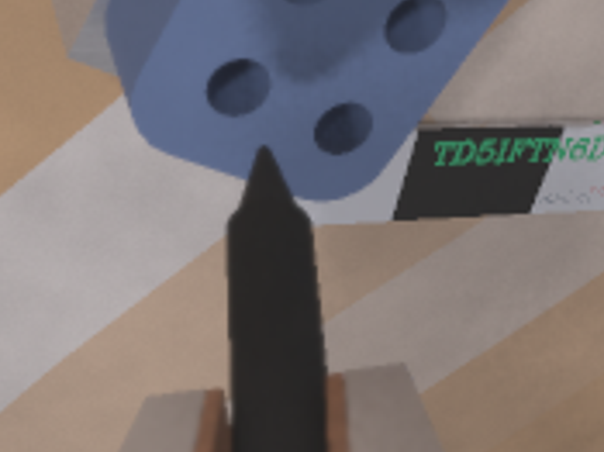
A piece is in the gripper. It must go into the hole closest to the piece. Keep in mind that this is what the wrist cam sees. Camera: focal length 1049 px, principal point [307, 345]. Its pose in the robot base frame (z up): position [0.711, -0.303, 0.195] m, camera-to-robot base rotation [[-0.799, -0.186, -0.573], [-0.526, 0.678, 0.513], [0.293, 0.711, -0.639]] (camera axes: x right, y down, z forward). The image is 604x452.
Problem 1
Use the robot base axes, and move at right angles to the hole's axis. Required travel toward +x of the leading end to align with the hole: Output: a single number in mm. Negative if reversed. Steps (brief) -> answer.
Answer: Move to the right ≈ 0.4 mm, along [-0.63, -0.78, 0.00]
Move away from the viewer ≈ -1.6 mm, along [-0.78, 0.63, 0.00]
x: 0.4 × -0.63 + -1.6 × -0.78 = 1.0 mm
=> 1.0
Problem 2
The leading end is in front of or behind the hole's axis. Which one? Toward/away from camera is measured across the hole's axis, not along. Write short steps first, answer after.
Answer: Leading end at [263, 150], hole at [238, 88]
Gap along the axis ≈ 15.3 mm
Pushed straight in, it lands at [239, 96]
Its miss has a component of 8.1 px away from the viewer
Scale that way ≈ 4.95 px/mm
Offset = 8.1 / 4.95 = 1.6 mm
=> Behind
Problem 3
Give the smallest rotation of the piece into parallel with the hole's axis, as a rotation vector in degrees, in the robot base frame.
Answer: [9, -10, 0]
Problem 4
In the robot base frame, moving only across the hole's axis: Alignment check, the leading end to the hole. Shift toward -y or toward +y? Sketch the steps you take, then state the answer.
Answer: Move to the right ≈ 0.4 mm, along [-0.63, -0.78, 0.00]
Move away from the viewer ≈ -1.6 mm, along [-0.78, 0.63, 0.00]
y: 0.4 × -0.78 + -1.6 × 0.63 = -1.3 mm
=> -y
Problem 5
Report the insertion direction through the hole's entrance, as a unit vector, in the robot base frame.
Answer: [0.00, 0.00, -1.00]
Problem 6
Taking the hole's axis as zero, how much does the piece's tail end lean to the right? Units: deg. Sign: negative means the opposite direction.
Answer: -13
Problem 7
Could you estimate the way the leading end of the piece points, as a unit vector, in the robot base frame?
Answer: [-0.17, -0.15, -0.97]
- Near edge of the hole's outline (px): [227, 62]
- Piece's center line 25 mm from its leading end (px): [271, 263]
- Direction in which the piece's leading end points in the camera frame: [-0.07, -0.76, 0.64]
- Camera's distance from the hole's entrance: 18.1 cm
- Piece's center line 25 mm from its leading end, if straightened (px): [310, 253]
